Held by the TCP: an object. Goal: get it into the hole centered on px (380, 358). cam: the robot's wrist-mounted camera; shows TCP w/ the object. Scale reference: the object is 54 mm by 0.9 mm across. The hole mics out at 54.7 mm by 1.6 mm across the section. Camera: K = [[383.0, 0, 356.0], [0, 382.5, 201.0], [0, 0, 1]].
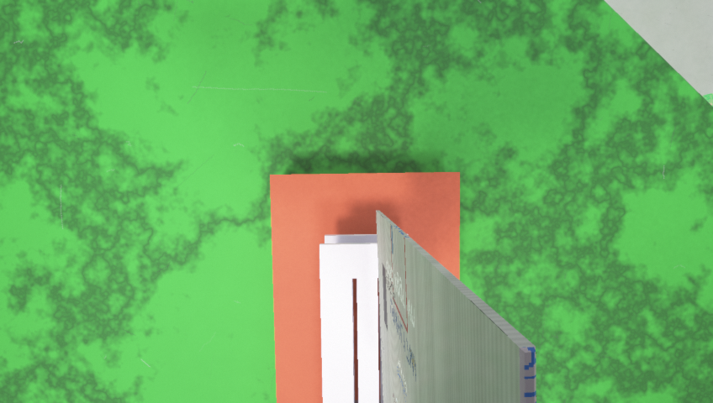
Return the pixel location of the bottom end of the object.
(381, 305)
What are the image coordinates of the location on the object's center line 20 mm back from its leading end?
(389, 334)
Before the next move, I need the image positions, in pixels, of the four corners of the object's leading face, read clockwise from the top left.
(376, 215), (379, 215), (385, 393), (382, 393)
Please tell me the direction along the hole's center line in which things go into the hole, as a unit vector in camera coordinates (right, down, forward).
[0.00, -0.07, 1.00]
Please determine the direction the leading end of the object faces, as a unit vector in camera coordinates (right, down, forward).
[-0.04, -0.06, 1.00]
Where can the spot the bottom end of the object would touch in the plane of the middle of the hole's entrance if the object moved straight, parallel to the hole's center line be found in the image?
(377, 286)
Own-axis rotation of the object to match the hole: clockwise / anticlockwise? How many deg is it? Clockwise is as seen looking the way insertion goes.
1° clockwise
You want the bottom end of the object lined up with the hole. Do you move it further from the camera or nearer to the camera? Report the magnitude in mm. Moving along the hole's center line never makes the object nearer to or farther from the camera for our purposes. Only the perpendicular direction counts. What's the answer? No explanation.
24 mm further
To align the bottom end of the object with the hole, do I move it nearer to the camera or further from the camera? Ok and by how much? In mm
24 mm further
